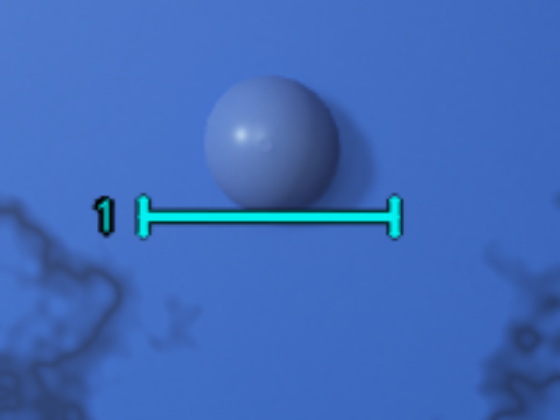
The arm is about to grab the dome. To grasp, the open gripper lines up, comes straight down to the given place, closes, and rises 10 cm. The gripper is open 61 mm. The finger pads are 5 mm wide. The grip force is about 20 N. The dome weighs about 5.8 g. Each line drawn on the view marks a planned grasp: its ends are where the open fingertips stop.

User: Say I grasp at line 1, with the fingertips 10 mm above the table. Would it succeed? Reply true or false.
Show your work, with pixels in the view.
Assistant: Open fingertips: (143, 216) and (394, 217)
Way in: clear.
Between the pads: nothing. They close 1 mm to the side of it.
Answer: false
